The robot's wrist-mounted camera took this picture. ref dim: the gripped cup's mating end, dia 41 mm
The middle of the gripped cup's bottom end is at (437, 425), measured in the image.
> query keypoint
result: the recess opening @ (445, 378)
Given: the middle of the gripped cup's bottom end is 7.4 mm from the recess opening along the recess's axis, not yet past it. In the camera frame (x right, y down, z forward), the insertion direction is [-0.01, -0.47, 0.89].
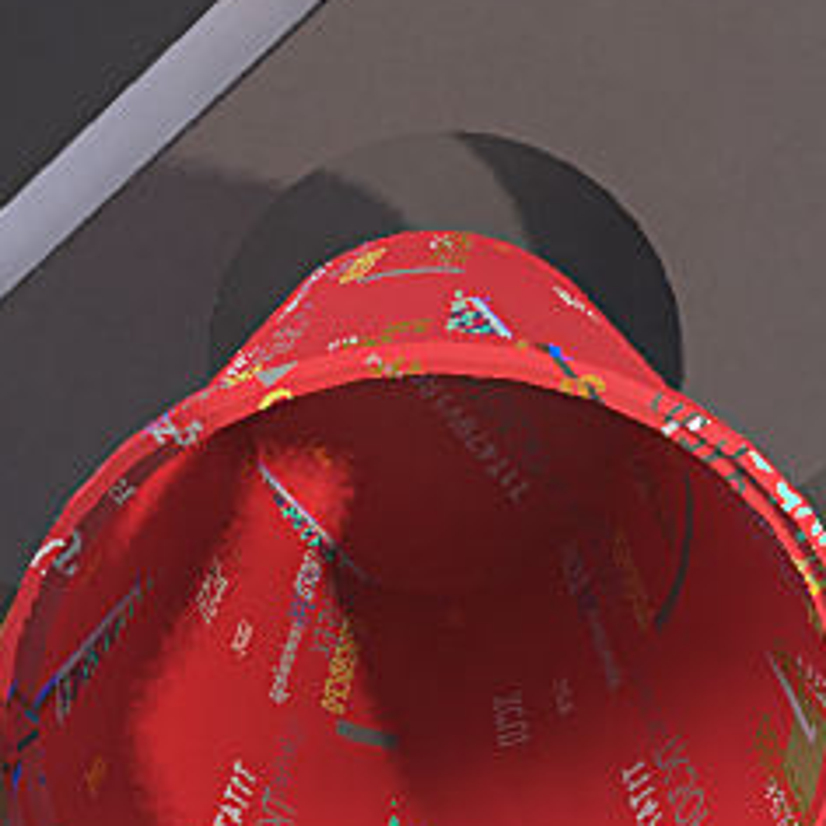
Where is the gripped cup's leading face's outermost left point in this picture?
(245, 431)

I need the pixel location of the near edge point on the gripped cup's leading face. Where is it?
(430, 231)

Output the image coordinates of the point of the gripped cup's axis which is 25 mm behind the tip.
(437, 519)

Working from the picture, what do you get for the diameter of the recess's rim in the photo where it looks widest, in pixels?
476

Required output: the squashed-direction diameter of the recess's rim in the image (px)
457

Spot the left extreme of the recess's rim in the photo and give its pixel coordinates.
(208, 387)

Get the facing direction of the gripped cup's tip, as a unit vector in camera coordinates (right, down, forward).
[0.00, -0.46, 0.89]

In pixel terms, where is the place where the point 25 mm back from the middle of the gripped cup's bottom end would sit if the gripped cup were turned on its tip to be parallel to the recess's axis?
(440, 520)

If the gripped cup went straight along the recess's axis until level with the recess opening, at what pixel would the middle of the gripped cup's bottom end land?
(436, 402)

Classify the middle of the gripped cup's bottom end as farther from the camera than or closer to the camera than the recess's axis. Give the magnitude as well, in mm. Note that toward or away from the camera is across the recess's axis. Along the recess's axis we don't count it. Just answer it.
2.7 mm farther

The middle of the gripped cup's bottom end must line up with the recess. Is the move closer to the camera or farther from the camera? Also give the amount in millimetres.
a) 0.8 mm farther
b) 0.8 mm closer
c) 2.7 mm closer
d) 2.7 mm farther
c

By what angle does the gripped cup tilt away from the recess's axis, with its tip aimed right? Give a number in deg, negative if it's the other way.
1

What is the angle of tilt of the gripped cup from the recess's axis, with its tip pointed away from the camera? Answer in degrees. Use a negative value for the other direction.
0
